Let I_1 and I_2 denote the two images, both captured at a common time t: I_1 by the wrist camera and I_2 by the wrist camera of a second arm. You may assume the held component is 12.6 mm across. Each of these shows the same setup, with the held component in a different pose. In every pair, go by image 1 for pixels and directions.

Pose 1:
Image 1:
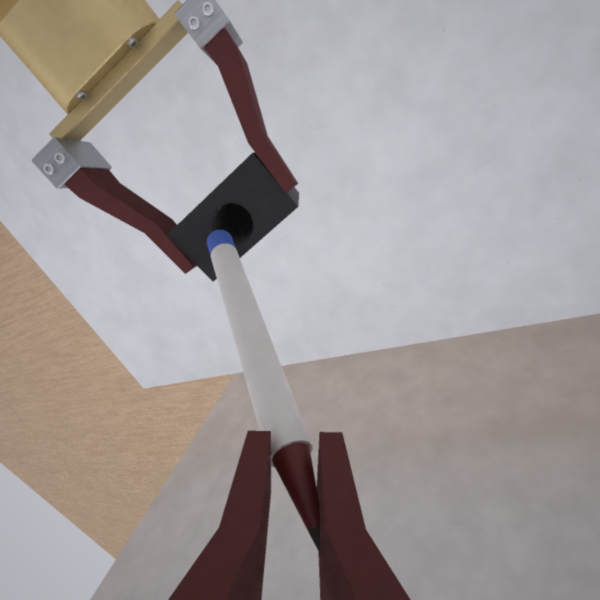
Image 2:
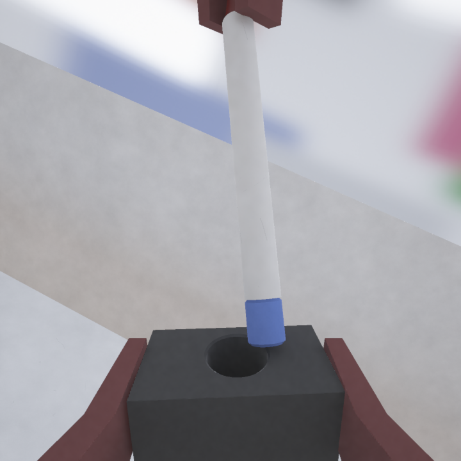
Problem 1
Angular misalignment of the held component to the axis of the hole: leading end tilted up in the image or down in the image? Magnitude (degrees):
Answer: Up, 16.5°

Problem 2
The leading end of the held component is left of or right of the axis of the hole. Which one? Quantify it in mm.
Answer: Left, 7 mm

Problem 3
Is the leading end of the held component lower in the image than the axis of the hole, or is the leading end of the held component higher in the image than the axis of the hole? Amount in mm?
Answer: Lower, 8 mm

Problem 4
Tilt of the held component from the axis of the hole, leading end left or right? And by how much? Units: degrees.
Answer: Left, 18.4°

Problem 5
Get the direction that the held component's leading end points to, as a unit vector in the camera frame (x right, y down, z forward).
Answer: [-0.32, -0.60, 0.73]

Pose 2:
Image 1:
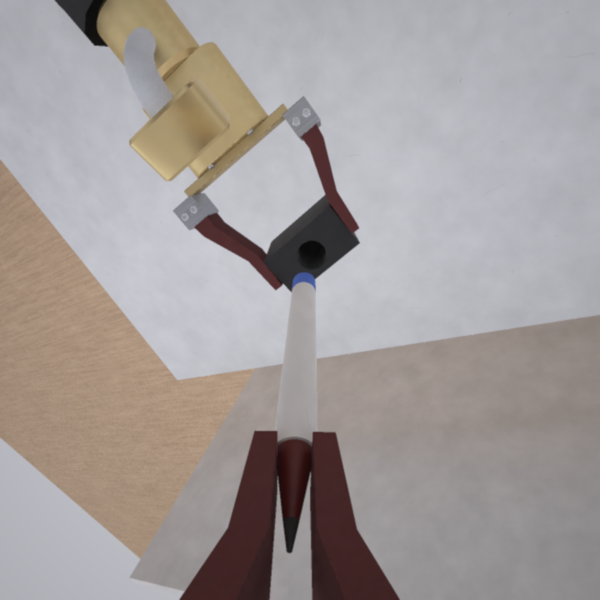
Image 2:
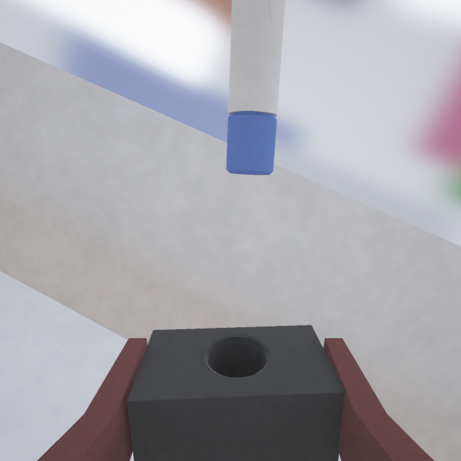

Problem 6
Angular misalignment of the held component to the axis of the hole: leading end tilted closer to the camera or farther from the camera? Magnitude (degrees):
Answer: Closer, 3.5°

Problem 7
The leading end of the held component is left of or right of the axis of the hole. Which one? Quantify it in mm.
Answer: Left, 5 mm

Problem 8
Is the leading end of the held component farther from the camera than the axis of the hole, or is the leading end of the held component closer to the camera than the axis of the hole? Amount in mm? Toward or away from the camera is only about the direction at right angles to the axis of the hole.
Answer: Closer, 1 mm

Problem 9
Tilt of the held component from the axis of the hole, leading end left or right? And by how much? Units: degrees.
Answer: Right, 0.8°

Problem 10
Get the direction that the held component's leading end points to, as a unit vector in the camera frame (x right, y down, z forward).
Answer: [0.02, -0.43, 0.90]
